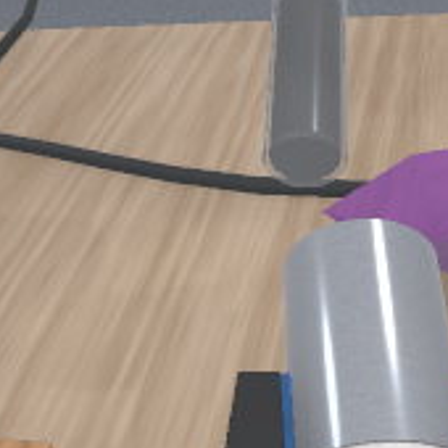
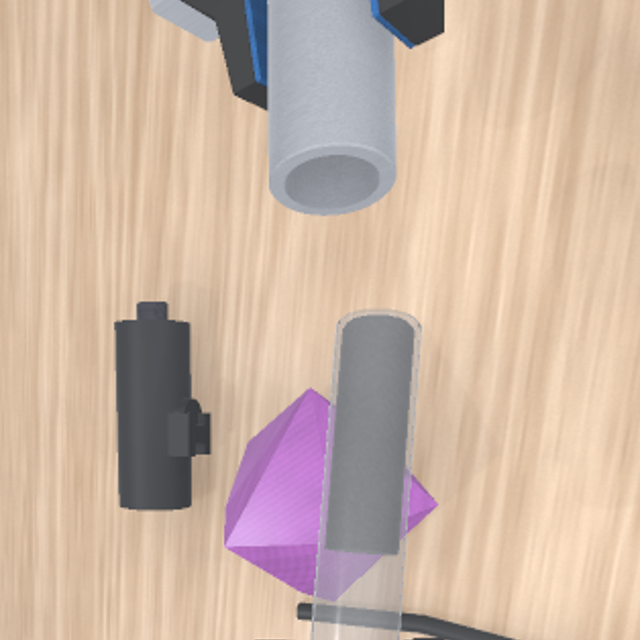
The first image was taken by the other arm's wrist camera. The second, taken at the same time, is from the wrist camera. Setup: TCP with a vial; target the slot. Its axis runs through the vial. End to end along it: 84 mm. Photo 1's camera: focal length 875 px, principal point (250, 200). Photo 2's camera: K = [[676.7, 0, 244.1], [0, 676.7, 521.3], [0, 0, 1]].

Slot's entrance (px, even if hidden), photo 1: (359, 266)
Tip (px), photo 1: (305, 163)
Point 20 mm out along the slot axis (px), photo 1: (349, 180)
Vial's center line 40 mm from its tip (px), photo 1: (308, 28)
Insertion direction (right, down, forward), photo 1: [0.01, 0.75, -0.67]
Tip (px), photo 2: (378, 323)
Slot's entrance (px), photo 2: (331, 183)
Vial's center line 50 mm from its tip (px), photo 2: (359, 571)
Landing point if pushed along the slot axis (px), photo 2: (376, 182)
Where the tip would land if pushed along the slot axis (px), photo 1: (313, 284)

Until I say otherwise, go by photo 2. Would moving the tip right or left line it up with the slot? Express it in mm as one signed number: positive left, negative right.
9.1

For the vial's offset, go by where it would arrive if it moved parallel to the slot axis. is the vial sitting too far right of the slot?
yes

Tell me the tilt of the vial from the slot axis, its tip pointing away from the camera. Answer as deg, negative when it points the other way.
1

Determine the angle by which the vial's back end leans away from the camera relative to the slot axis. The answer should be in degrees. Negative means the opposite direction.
-1

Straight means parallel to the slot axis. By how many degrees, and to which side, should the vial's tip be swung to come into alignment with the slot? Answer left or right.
5 degrees, left

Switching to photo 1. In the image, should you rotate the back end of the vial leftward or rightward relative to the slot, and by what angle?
Leftward, 4°

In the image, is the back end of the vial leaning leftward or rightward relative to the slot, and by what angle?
Rightward, 4°
